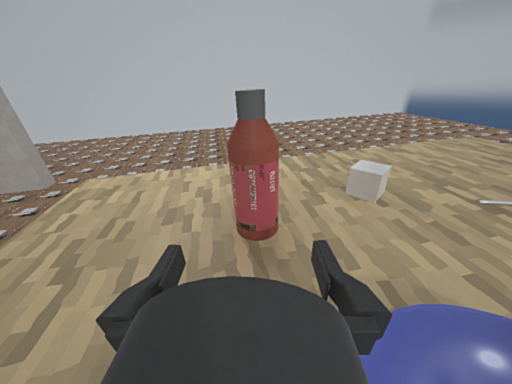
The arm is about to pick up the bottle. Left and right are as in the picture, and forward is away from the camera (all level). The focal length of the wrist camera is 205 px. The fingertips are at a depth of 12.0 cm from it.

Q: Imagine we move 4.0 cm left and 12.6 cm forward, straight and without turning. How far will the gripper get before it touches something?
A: About 10.3 cm
